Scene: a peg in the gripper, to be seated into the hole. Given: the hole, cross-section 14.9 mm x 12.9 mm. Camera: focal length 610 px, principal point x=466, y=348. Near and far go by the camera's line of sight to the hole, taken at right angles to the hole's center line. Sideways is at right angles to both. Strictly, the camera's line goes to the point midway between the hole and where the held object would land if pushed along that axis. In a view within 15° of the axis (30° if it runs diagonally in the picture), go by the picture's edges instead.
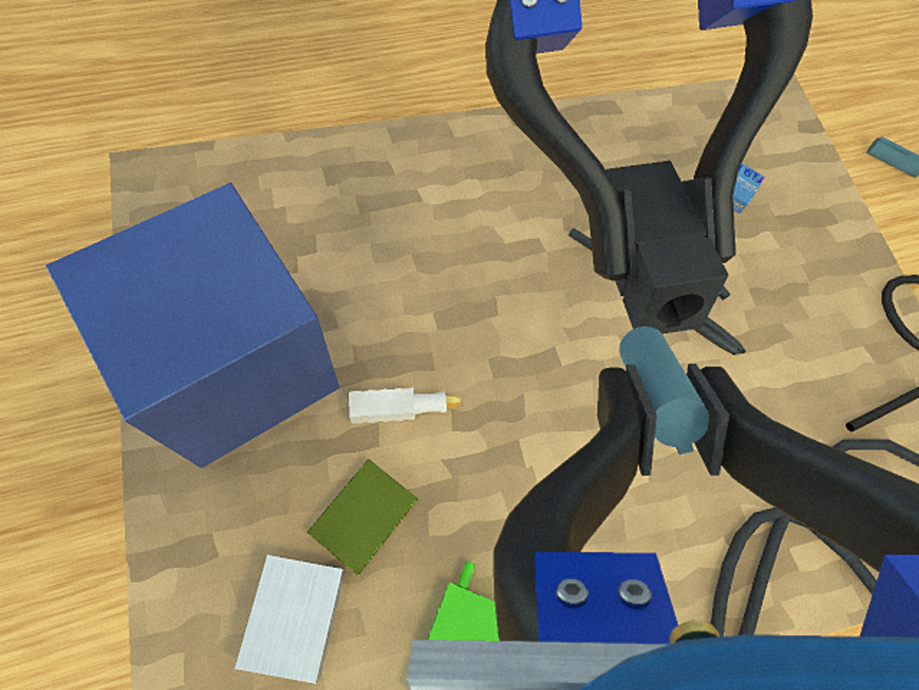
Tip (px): x=642, y=347
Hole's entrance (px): x=680, y=309
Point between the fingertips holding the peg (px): x=658, y=391
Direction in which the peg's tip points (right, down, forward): [0.04, -0.44, 0.90]
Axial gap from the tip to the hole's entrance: 10 mm
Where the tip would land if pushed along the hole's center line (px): x=631, y=317
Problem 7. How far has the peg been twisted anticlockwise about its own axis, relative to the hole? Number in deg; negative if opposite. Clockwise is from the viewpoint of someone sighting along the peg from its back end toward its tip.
+15
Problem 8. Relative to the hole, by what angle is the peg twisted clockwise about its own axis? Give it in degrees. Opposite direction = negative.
-15
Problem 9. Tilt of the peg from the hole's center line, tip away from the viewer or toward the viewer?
Away
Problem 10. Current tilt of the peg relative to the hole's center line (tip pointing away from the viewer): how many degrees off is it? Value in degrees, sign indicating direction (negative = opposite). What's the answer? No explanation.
+32
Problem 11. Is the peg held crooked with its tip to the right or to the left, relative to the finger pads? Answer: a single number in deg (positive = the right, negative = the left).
-1
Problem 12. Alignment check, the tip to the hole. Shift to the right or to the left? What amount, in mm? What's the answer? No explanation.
Right, 13 mm
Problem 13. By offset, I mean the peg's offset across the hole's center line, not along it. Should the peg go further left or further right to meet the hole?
right
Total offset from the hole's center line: 14 mm
